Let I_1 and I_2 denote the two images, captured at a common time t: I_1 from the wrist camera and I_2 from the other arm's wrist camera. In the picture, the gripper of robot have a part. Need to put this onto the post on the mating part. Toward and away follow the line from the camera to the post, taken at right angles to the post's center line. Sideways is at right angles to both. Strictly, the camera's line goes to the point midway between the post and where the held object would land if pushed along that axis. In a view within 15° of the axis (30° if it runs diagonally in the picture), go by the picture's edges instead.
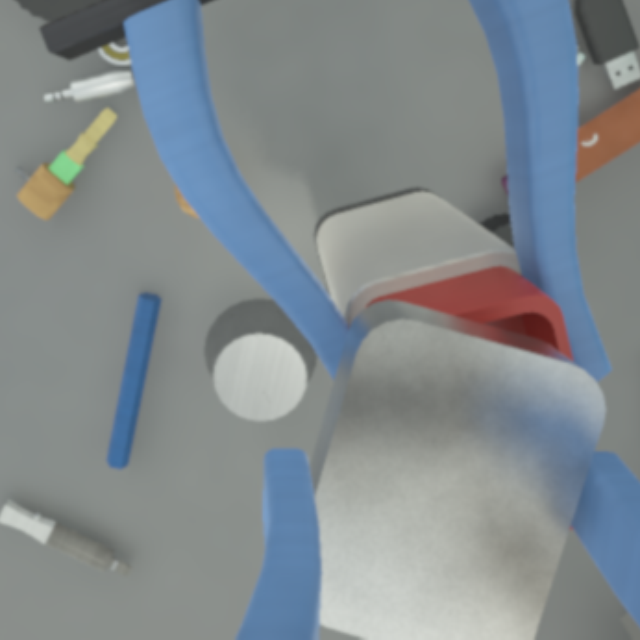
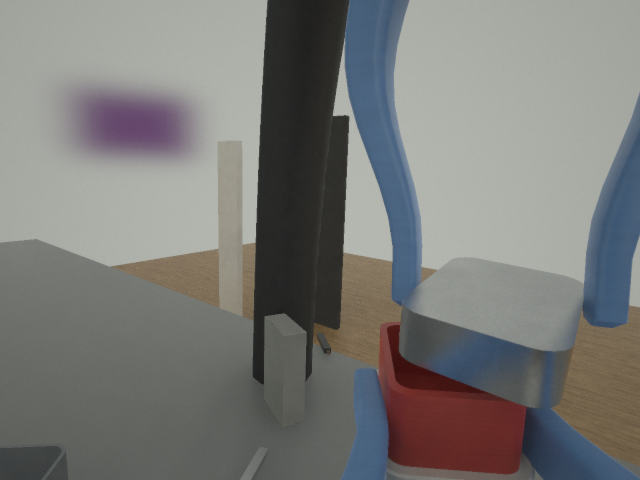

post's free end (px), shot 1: [492, 430]
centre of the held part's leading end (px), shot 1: [426, 459]
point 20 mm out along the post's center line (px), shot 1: [531, 490]
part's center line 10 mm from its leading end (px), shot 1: [438, 484]
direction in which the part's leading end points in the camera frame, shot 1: [0.08, -0.07, 0.99]
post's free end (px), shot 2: [440, 353]
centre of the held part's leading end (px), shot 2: [491, 337]
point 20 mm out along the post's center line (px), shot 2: [445, 291]
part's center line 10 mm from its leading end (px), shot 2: [495, 307]
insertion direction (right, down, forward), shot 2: [-0.01, 0.98, 0.17]
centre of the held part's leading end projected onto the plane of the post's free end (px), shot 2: [489, 358]
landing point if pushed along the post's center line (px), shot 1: [418, 441]
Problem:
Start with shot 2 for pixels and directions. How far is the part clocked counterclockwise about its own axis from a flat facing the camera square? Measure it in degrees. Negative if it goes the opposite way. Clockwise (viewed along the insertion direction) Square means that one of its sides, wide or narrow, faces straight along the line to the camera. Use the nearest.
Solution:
-10
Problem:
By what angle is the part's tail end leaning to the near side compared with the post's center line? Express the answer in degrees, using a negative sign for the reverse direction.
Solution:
6
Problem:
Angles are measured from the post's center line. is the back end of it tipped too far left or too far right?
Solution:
right
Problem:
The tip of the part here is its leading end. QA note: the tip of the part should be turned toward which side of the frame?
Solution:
Right
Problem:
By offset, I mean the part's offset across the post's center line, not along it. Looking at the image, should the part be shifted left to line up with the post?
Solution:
Yes
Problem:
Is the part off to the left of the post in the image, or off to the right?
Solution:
It's off to the right.
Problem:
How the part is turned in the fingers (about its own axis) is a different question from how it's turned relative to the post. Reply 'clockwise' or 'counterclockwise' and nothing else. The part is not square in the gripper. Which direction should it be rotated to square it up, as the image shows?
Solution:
counterclockwise
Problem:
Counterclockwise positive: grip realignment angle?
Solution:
+14°
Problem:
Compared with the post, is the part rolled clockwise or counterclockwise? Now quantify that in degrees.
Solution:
clockwise, 31 degrees
